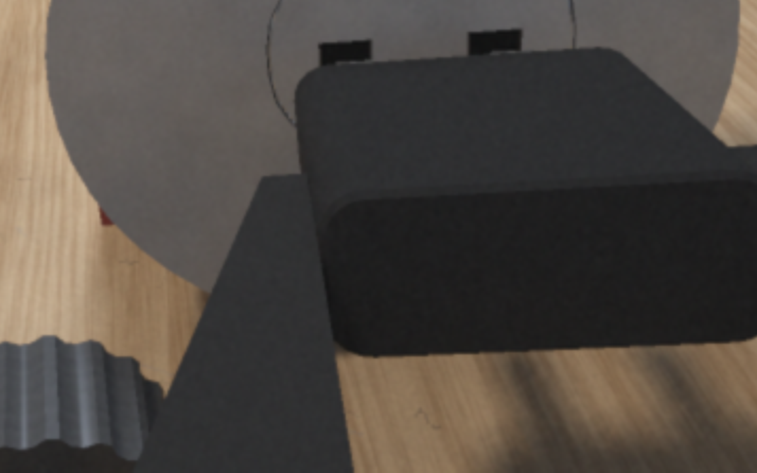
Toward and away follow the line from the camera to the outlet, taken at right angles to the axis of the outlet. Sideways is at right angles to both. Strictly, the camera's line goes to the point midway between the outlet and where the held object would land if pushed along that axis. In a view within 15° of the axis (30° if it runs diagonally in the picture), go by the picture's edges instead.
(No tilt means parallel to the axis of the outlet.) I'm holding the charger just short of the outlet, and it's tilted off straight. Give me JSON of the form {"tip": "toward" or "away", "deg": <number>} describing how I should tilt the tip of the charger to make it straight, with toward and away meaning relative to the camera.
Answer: {"tip": "toward", "deg": 13}
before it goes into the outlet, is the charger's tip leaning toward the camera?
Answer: no
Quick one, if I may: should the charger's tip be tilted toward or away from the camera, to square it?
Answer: Toward
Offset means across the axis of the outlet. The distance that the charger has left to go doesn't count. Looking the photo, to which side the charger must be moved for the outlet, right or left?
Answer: Left
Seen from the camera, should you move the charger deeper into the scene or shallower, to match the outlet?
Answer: Shallower
